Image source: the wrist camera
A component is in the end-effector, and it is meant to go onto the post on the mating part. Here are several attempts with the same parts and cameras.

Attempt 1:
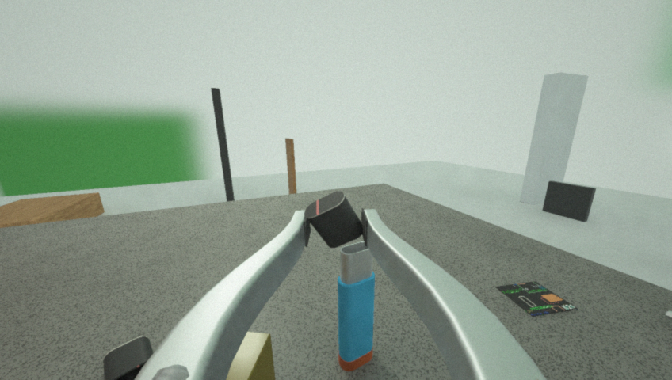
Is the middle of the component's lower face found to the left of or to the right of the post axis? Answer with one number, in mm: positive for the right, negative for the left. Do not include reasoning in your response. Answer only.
-6.7

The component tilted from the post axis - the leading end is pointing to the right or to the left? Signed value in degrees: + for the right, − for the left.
+25

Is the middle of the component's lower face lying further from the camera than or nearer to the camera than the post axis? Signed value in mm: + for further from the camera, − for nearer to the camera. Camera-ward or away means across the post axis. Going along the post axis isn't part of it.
+1.2
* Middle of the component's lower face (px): (345, 235)

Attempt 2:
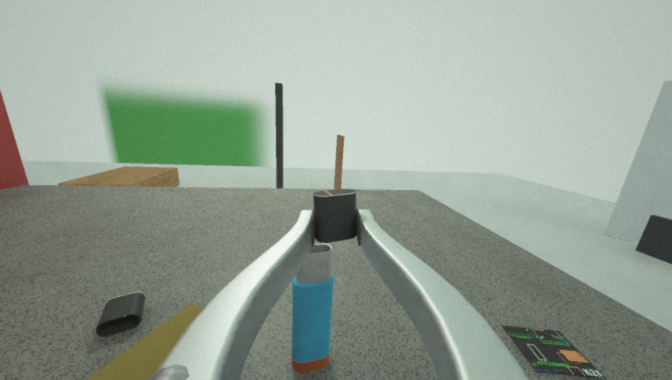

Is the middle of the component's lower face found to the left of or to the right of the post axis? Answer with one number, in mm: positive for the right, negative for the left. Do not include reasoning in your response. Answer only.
+12.4

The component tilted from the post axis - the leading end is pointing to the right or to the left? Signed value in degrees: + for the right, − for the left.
+5

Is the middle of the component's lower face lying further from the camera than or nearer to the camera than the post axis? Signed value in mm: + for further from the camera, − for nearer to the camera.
+3.1
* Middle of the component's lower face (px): (336, 236)

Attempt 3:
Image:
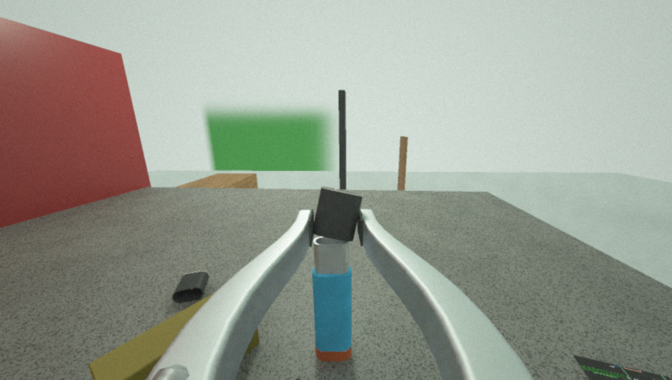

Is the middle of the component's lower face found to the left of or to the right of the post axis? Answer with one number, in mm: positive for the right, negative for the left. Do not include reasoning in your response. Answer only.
+0.8

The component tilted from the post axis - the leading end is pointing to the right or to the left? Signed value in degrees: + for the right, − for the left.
-13

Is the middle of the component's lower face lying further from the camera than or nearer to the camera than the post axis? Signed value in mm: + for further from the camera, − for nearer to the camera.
-3.0
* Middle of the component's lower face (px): (332, 235)

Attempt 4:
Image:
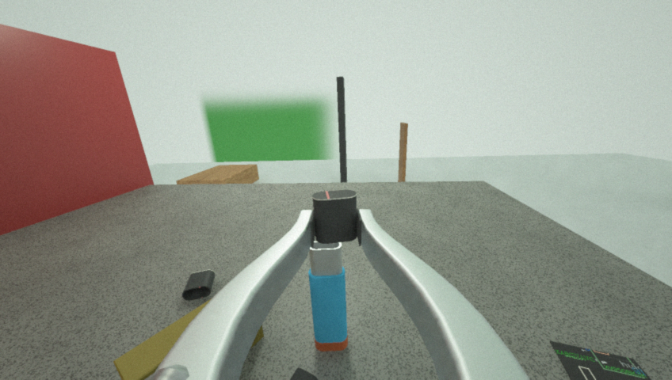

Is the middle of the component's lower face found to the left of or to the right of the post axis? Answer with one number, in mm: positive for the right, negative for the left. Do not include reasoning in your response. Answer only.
+7.4

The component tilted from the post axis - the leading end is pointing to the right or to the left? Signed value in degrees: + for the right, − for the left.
0

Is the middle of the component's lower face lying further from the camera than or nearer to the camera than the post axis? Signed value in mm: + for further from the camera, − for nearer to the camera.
-11.3
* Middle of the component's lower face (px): (336, 237)
